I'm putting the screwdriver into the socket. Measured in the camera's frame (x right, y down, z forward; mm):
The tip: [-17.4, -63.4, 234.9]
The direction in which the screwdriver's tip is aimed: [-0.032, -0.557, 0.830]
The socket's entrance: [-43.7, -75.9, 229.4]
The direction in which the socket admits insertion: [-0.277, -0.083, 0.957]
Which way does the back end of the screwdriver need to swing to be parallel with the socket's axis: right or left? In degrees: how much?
right, 12.2°

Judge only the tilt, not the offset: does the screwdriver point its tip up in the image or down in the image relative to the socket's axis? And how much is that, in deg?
up, 28.9°

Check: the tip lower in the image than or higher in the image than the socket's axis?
lower

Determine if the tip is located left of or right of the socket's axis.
right
